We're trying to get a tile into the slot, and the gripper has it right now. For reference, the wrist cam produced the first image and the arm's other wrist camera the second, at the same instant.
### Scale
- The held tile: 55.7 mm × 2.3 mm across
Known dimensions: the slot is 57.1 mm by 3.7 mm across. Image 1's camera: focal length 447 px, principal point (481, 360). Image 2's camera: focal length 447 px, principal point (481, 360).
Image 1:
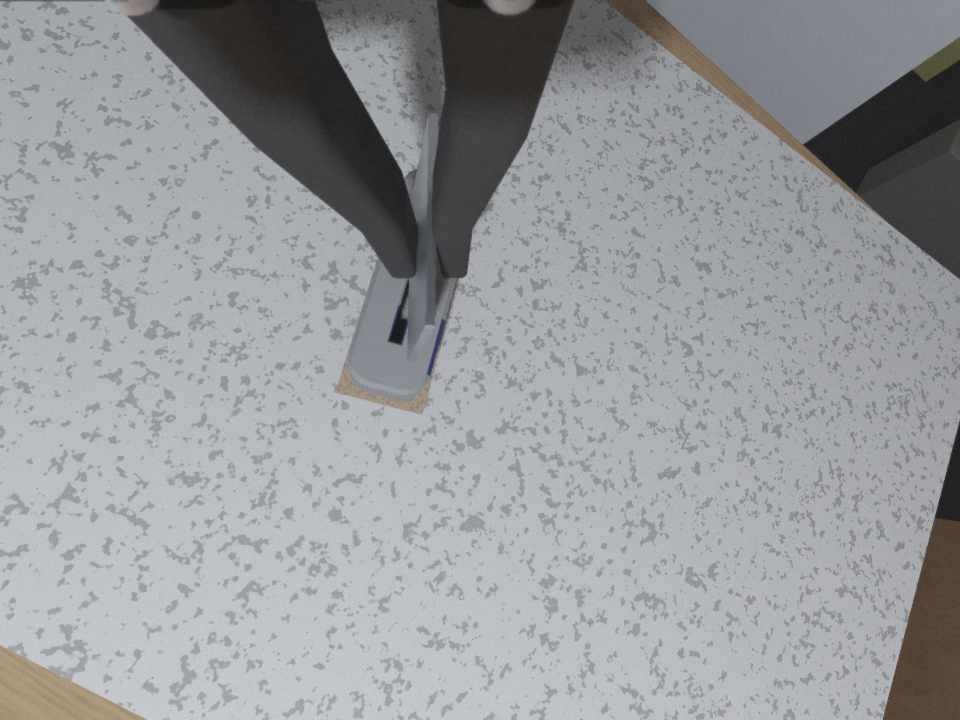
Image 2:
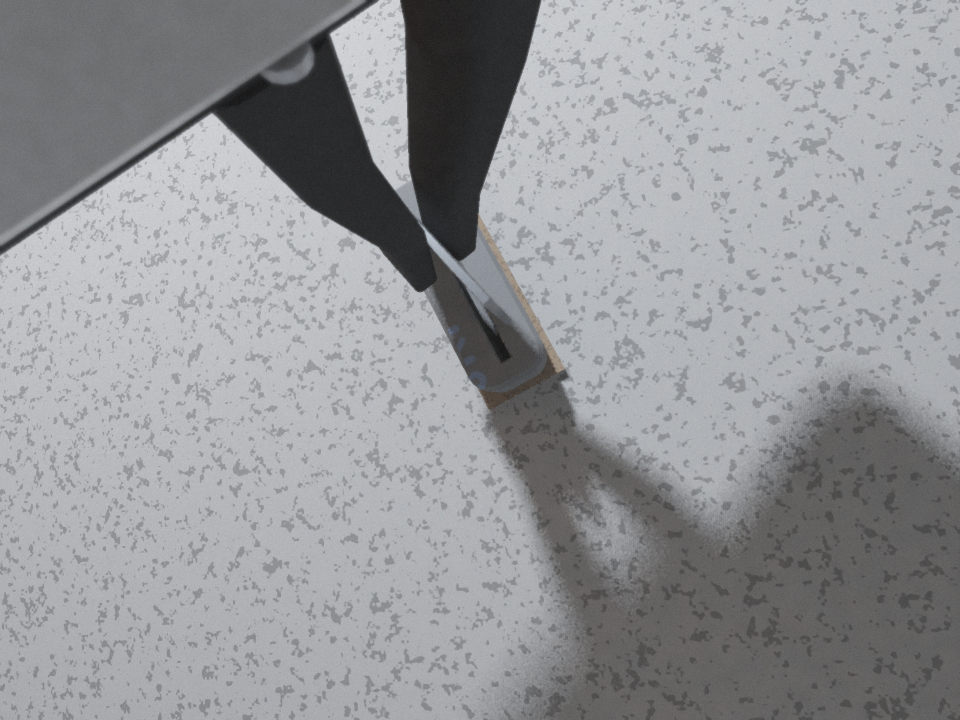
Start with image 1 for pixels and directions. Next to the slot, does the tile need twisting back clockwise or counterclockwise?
clockwise

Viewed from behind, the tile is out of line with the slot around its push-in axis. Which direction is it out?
Counterclockwise

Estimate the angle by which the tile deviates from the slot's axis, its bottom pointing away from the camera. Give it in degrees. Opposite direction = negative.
-2

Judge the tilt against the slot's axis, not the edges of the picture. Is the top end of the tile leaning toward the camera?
No

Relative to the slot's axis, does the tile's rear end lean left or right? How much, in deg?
1 degree right

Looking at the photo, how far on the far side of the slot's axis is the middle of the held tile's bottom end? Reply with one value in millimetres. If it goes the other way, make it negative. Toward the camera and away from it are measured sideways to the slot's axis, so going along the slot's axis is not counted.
-7.3

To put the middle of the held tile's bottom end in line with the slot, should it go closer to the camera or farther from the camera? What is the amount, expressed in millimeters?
7.3 mm farther
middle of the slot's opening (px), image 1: (418, 262)
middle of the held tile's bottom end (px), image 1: (412, 276)
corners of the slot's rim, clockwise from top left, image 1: (434, 188), (444, 191), (400, 343), (389, 340)
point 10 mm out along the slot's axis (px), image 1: (421, 251)
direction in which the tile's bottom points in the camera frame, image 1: [-0.26, 0.20, 0.95]
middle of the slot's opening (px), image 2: (466, 285)
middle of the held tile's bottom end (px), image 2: (453, 261)
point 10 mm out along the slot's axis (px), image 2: (458, 277)
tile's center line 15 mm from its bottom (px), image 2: (440, 248)
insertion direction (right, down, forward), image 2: [0.20, 0.08, 0.98]
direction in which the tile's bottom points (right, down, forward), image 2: [0.20, 0.04, 0.98]
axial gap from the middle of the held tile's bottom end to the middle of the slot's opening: 5.2 mm
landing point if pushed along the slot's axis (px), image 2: (457, 266)
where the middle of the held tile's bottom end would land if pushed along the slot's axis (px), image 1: (411, 282)

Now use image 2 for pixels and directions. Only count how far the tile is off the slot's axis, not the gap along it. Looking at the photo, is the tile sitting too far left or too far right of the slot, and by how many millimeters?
Too far left, 3.1 mm
